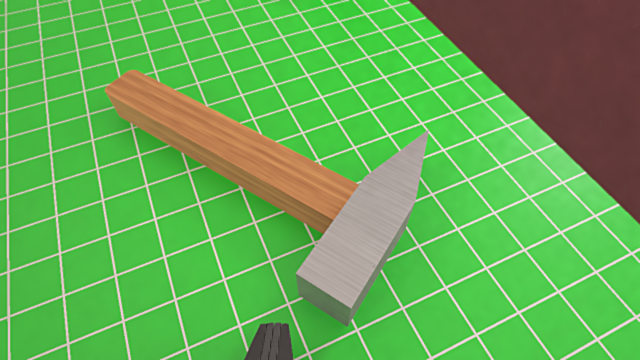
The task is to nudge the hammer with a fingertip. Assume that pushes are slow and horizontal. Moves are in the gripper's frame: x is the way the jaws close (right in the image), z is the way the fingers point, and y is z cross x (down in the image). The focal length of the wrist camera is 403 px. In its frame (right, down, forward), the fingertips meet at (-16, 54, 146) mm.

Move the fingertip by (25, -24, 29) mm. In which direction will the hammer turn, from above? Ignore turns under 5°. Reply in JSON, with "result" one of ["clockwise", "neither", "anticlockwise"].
{"result": "neither"}
